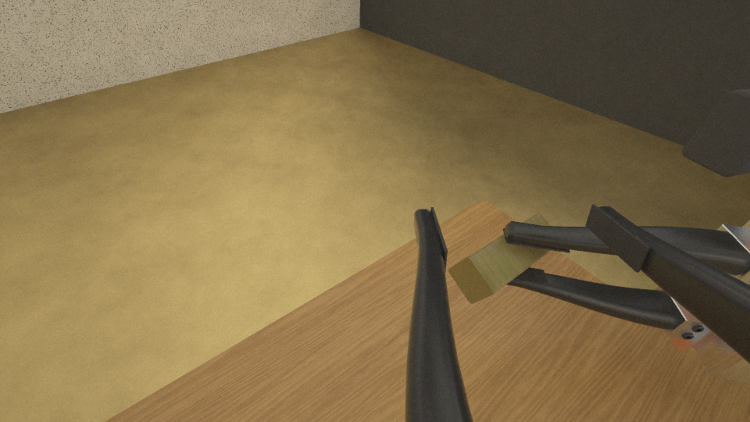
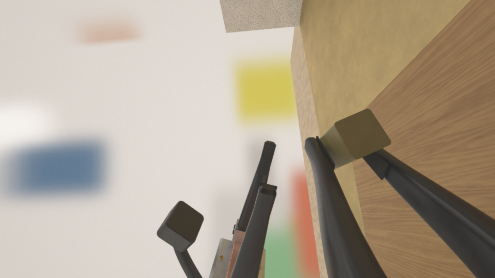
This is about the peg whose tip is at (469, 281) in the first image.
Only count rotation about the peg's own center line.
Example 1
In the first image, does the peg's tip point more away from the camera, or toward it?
Toward
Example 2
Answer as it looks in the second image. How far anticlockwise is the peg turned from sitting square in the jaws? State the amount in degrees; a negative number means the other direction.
23
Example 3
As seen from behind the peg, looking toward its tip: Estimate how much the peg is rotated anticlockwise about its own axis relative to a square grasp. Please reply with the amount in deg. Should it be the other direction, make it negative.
23
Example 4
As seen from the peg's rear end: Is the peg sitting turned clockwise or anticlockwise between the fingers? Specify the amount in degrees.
Anticlockwise, 23°
